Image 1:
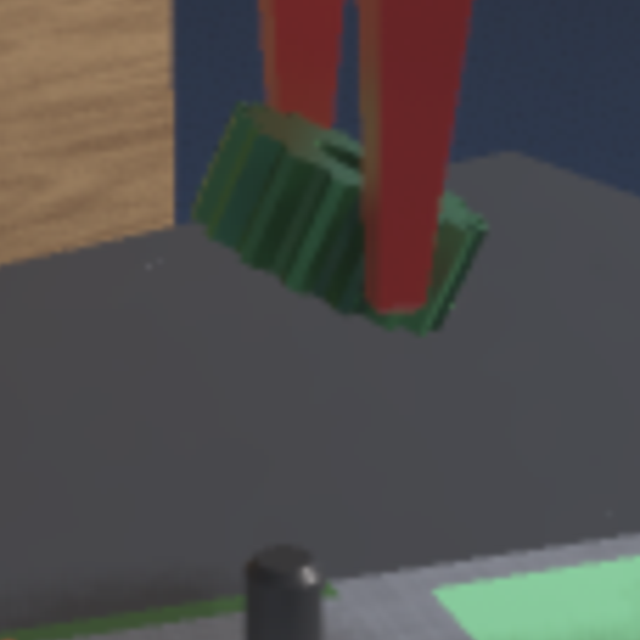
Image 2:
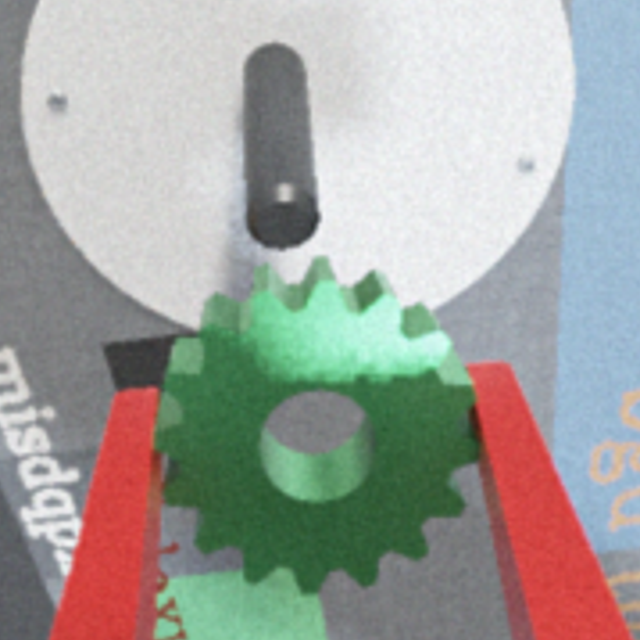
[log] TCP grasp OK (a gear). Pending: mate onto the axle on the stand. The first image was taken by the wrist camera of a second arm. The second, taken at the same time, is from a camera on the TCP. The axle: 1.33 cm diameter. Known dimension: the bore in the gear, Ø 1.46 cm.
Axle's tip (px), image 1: [284, 558]
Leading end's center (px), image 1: [316, 268]
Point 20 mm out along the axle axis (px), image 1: [286, 446]
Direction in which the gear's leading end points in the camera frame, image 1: [-0.43, 0.81, 0.39]
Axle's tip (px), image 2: [283, 225]
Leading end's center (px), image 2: [312, 405]
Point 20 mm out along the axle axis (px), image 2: [287, 295]
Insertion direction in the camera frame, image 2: [-0.04, -0.70, 0.71]
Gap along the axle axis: 49.8 mm
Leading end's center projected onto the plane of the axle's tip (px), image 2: [297, 207]
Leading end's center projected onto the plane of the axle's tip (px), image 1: [308, 563]

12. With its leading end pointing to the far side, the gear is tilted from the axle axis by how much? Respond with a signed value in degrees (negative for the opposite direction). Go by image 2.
24

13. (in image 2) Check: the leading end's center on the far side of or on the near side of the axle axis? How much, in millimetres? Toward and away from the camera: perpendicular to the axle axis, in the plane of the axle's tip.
Near side, 3.3 mm

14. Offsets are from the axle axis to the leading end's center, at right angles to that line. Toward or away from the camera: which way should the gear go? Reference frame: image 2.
Away from the camera
